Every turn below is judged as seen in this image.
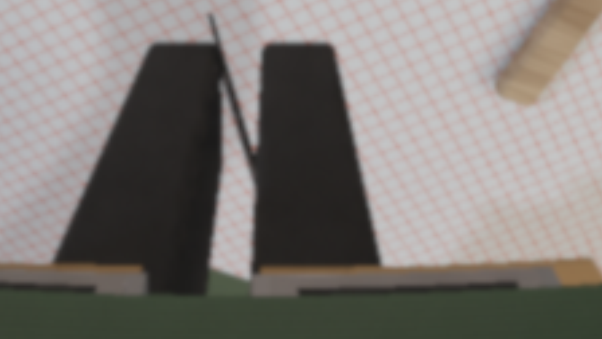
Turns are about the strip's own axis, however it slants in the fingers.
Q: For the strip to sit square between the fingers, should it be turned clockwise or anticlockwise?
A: clockwise
